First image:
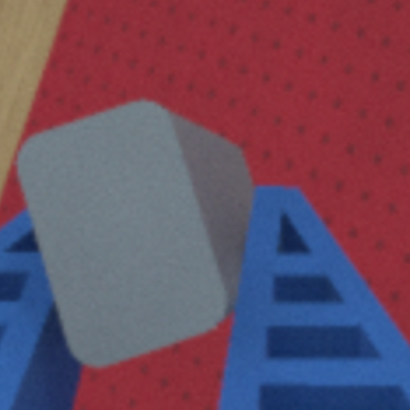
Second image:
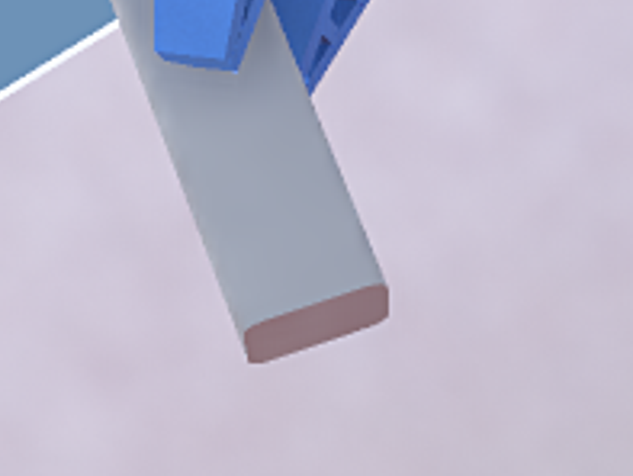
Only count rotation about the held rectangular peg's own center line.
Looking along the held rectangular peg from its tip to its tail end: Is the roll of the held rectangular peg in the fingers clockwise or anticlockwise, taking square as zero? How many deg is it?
19.0° clockwise
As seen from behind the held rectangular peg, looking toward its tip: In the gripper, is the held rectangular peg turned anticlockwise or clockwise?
anticlockwise
